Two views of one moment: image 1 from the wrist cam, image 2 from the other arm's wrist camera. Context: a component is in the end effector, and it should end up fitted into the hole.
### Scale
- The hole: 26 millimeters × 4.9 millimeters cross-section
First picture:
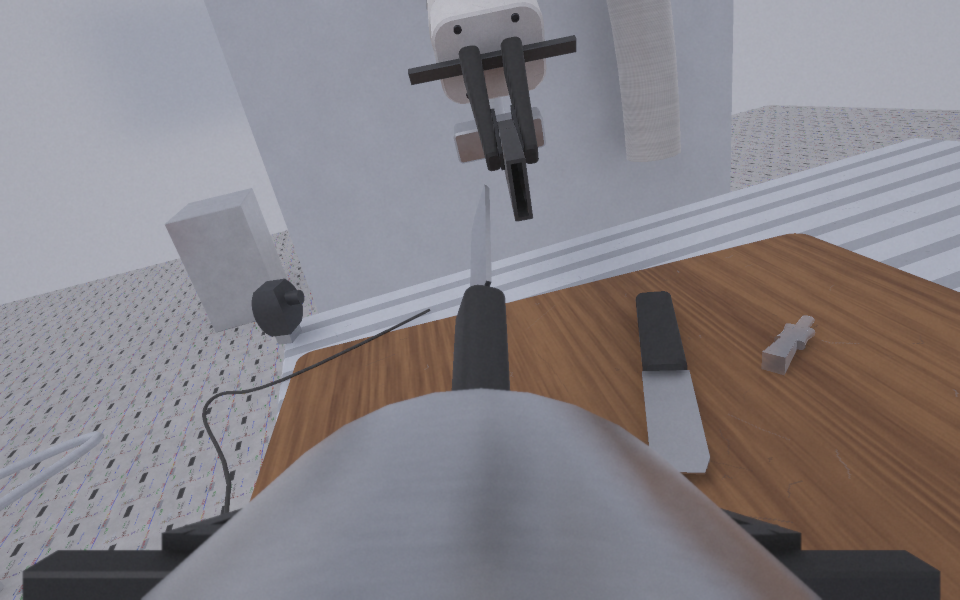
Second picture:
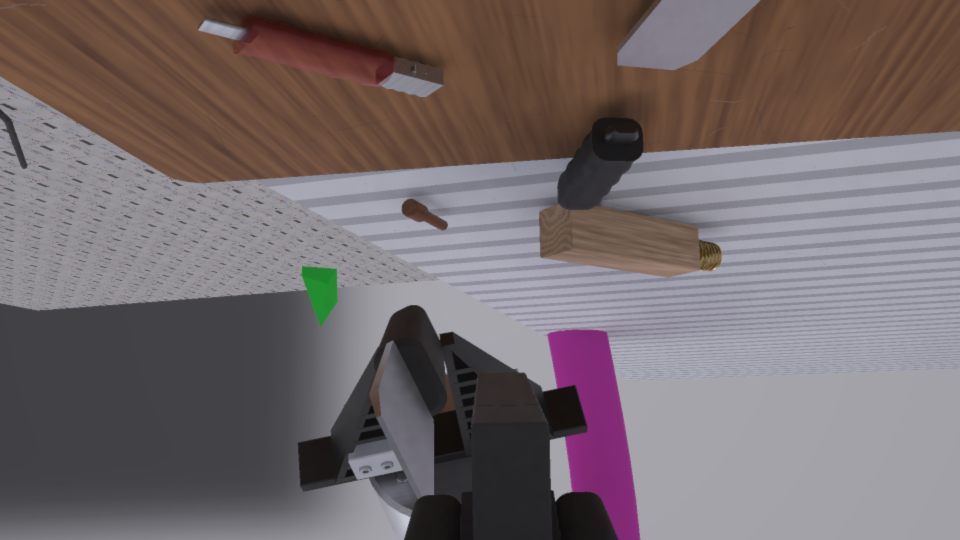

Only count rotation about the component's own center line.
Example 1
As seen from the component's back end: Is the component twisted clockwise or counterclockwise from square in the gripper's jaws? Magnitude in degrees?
15 deg clockwise
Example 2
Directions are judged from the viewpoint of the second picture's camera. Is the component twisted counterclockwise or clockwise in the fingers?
counterclockwise
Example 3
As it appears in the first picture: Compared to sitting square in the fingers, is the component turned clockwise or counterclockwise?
clockwise
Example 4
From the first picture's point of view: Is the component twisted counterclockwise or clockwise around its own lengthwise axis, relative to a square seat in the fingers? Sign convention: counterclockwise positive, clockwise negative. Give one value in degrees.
-15
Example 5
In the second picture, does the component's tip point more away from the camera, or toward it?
toward
